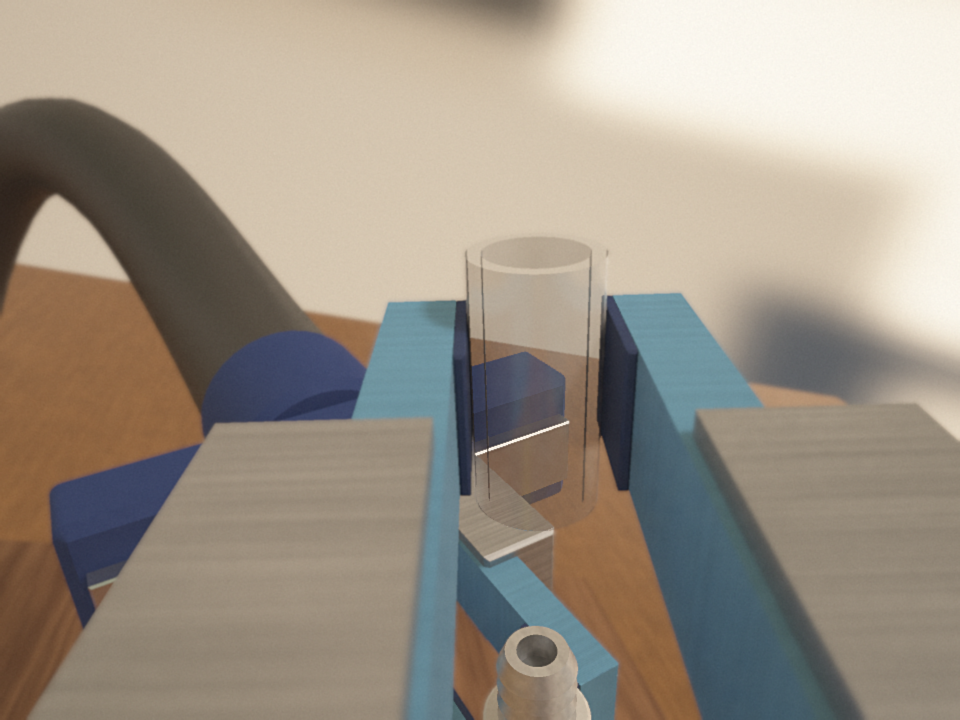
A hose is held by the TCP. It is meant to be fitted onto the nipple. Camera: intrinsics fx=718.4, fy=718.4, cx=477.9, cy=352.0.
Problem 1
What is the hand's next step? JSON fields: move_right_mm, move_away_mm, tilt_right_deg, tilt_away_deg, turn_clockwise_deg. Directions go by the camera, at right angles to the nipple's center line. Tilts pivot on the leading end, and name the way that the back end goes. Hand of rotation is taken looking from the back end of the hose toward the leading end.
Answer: {"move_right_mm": 0.1, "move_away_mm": 0.0, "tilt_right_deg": 0, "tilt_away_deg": 0, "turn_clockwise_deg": 0}
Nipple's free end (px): (536, 650)
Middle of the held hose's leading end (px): (536, 493)
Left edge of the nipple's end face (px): (504, 649)
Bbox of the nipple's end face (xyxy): [504, 626, 568, 676]
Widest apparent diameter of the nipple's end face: 64 px
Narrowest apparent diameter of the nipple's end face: 50 px
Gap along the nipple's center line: 31.6 mm
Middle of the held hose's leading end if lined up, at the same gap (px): (536, 493)
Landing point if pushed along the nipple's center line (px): (536, 650)
